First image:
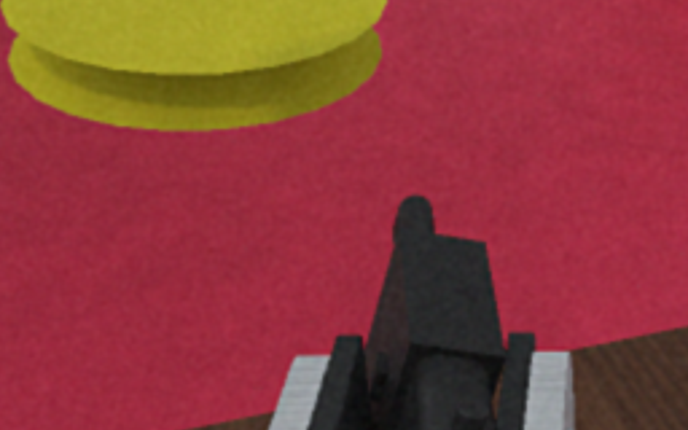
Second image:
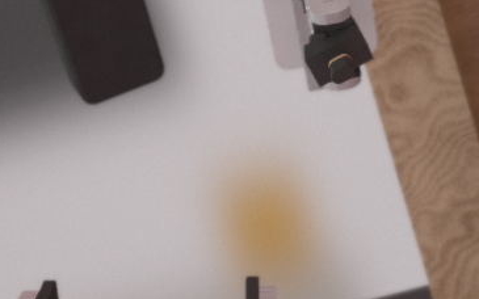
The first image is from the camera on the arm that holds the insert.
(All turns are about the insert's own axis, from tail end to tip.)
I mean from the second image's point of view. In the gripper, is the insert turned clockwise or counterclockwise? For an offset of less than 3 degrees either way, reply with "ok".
Counterclockwise
